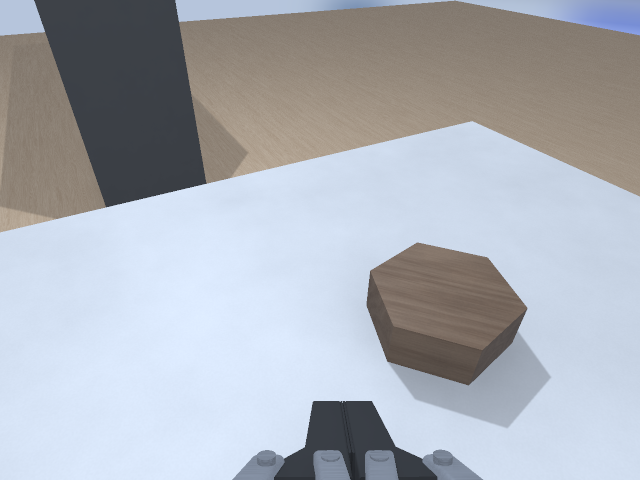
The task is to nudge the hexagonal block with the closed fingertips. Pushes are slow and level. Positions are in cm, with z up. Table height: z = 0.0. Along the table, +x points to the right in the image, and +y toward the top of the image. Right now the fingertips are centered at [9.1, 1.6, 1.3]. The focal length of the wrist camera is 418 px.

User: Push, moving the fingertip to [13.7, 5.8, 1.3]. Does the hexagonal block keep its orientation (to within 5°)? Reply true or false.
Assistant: false

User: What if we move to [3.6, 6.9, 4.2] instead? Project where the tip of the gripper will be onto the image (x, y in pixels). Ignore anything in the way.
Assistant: [199, 246]

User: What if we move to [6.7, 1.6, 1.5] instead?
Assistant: [270, 411]
